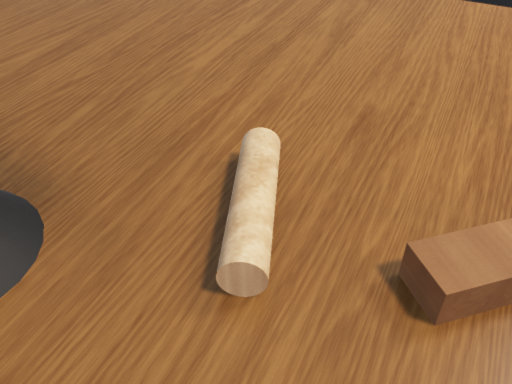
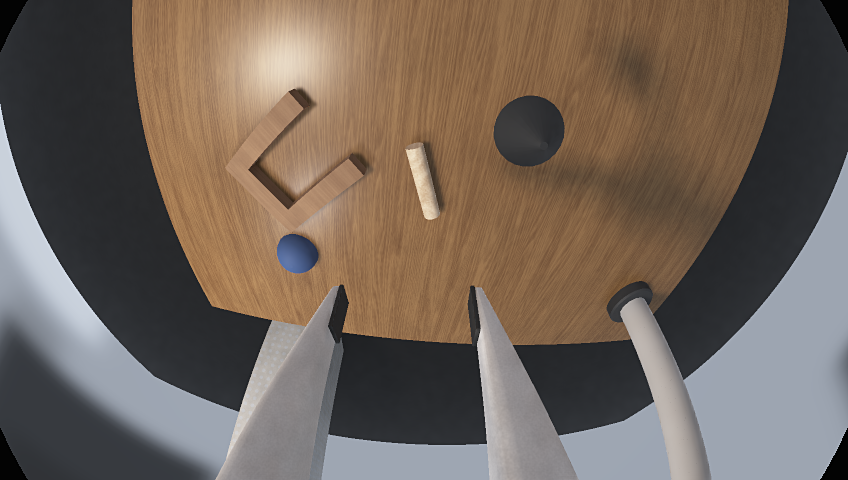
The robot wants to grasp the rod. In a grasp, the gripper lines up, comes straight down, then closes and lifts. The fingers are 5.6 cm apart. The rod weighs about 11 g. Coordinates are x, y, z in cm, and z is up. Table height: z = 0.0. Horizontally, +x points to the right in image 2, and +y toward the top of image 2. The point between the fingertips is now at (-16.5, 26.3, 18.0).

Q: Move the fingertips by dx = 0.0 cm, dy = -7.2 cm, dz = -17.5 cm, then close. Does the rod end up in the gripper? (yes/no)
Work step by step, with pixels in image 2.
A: Open fingertips: (393, 215) and (444, 214)
Their height above the table: 0.5 cm
Way in: clear.
The fingers overlap it by 1.2 cm from their tips.
Width at the pads: 1.6 cm
Once gripped, the pads press on it head-on.
Weight: about 11 g
Center of mass: (423, 182), 3.8 cm horizontally from the middle of where it's gripped
The pads can hold that.
Answer: yes
